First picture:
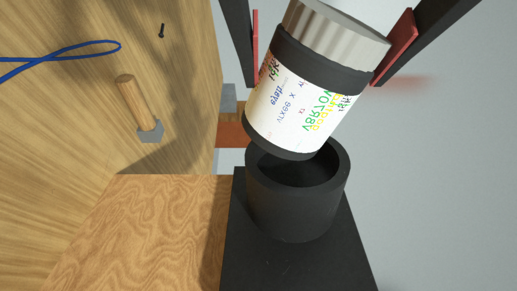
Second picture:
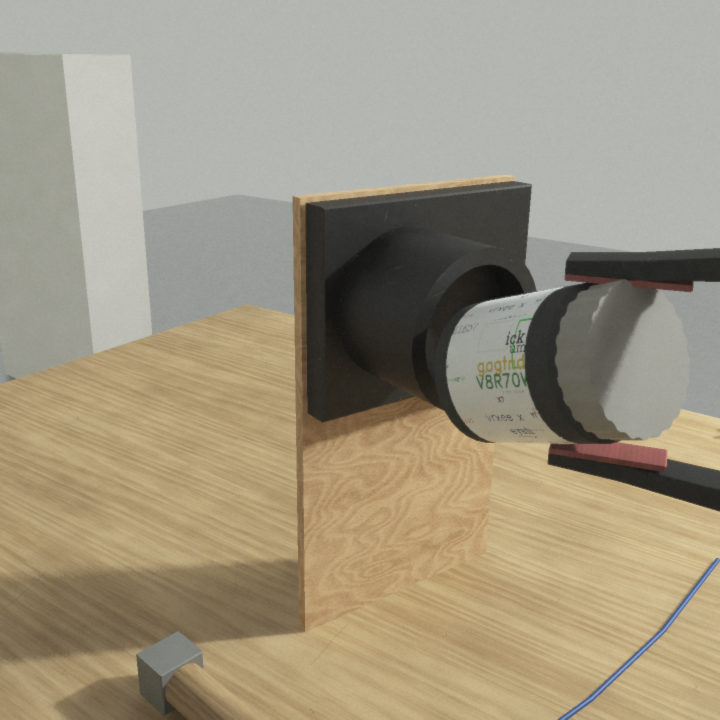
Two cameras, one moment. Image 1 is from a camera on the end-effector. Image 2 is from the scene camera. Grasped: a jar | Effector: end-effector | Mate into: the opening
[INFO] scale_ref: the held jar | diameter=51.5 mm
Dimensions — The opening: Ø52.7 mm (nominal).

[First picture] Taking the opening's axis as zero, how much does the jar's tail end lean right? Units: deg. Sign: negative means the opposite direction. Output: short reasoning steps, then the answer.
Leading end at (279, 132)
50 mm back along its center line: (321, 56)
If it were straight, that would be at (284, 49)
The difference has a component of 37.4 px right
At about 2.07 px/mm, that's 37.4 / 2.07 = 18.1 mm
Its tail end leans asin(18.1 / 50) = 21° that way, so its leading end points left
Answer: 21
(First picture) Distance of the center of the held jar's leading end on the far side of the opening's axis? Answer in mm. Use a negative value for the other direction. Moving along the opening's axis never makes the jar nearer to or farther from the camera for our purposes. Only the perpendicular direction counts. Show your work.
The first picture: leading end at (279, 132), opening at (296, 155)
The second picture: leading end at (484, 372), opening at (478, 332)
Let g be the gap along the axis, d the offset away from the first picture's camera, and s the offset to the right in the first picture
s ≈ -11.8 mm
In the first picture it looks 13.1 mm out along the axis: 0.75 g + 0.66 d + 0.03 s = 13.1
In the second picture it looks 7.5 mm out along the axis: 0.74 g - 0.65 d - 0.2 s = 7.5
Solving: g = 12.4 mm, d = 6.3 mm
Answer: 6.3
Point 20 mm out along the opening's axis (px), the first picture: (299, 129)
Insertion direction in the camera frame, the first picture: [0.01, 0.77, 0.64]
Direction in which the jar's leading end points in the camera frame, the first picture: [-0.35, 0.70, 0.62]
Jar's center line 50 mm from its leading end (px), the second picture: (592, 363)
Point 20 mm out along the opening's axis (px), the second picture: (516, 347)
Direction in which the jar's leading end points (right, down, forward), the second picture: [-0.57, 0.07, 0.82]
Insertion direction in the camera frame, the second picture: [-0.58, -0.29, 0.76]
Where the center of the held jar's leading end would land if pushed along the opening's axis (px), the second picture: (461, 362)
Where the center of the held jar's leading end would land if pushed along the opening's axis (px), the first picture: (278, 147)
